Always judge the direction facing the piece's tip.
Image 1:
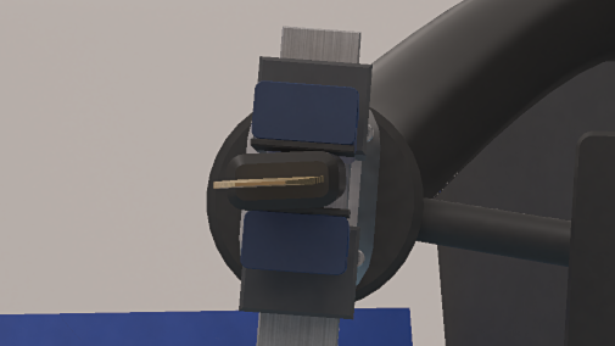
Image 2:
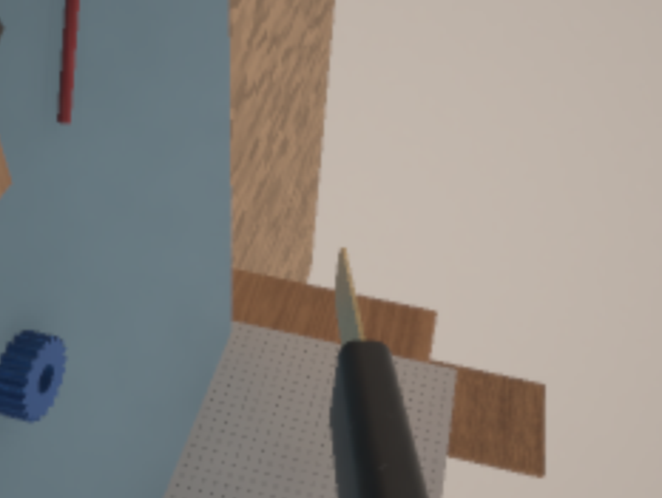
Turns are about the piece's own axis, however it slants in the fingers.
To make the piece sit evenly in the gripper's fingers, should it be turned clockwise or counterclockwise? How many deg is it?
clockwise, 7 deg
